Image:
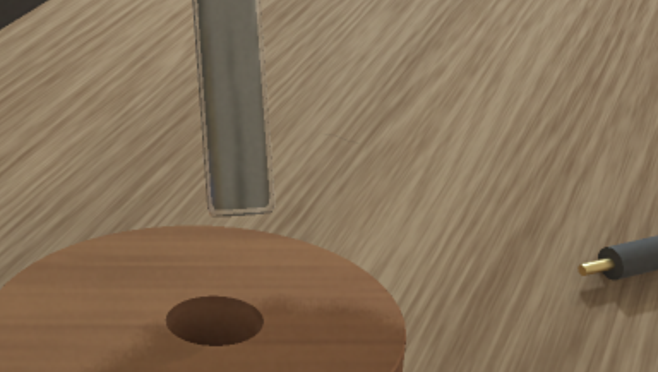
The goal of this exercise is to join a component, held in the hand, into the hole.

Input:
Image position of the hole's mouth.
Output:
(214, 319)

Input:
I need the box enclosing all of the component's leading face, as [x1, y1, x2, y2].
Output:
[211, 211, 272, 216]

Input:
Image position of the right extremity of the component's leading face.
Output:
(272, 212)

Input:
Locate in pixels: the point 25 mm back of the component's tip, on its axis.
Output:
(227, 19)

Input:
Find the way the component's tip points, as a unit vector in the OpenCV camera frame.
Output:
[0.07, 1.00, 0.00]

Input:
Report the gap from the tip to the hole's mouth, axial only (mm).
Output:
13 mm

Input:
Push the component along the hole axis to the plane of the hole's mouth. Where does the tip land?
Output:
(239, 302)

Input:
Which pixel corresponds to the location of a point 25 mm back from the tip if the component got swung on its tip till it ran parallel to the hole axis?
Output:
(246, 16)

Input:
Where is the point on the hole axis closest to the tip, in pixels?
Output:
(215, 228)

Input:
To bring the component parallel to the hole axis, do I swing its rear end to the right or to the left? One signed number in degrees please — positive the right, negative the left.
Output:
5

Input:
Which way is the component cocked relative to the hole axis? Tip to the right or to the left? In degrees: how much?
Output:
right, 5°

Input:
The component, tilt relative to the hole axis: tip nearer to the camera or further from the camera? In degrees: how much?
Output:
nearer, 20°

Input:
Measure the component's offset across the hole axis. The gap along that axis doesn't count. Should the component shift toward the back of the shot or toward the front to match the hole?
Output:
Toward the front

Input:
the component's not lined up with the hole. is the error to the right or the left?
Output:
to the right

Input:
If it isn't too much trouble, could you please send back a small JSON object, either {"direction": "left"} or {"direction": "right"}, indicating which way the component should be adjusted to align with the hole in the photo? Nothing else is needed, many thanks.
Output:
{"direction": "left"}

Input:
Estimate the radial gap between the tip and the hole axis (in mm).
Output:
6 mm
